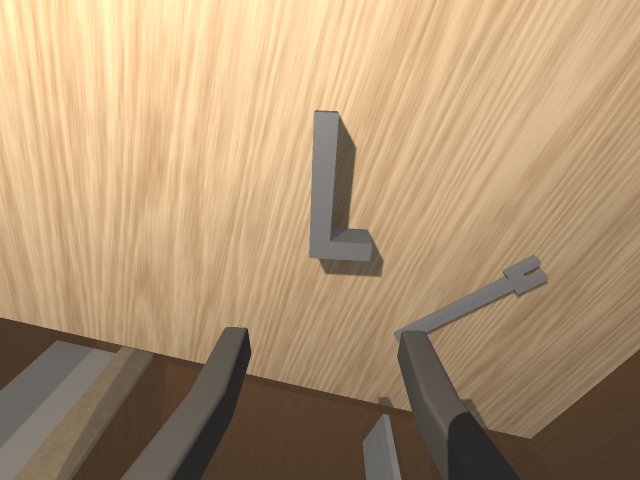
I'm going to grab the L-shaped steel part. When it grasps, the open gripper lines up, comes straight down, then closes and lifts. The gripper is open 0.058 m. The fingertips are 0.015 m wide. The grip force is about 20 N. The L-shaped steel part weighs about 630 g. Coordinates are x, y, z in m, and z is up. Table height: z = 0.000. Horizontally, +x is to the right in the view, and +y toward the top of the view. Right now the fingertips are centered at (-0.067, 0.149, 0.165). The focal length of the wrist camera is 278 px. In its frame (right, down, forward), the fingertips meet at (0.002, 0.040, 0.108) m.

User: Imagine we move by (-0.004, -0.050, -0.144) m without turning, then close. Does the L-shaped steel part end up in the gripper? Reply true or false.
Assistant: false

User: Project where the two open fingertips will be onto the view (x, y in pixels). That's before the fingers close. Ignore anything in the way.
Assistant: (289, 259) and (351, 260)

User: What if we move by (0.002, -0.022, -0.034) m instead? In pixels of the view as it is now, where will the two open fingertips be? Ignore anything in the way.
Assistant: (274, 321) and (383, 323)

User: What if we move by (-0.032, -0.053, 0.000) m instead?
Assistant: (195, 419) and (316, 423)

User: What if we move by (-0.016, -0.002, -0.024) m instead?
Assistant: (228, 304) and (351, 306)

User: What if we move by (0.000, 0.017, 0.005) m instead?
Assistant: (240, 316) and (409, 319)

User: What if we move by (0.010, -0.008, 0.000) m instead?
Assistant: (276, 356) and (421, 359)

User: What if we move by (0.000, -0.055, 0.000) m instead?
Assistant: (263, 425) and (384, 428)

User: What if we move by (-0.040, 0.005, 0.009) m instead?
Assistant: (129, 349) and (292, 353)

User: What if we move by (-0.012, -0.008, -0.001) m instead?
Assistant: (222, 354) and (365, 357)
